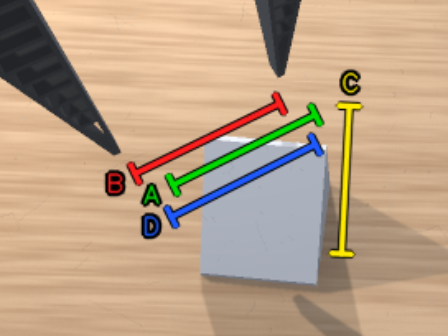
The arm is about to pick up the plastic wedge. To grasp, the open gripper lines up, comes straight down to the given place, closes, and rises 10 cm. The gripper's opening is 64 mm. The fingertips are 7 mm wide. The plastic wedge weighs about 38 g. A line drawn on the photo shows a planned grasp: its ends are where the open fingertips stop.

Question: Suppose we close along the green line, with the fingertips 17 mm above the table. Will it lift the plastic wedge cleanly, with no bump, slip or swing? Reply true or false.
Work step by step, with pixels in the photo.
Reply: Open fingertips: (173, 184) and (315, 114)
Way in: clear.
The fingers overlap it by 19 mm from their tips.
They meet a corner or a slope.
That's too steep for friction to hold.
Answer: false
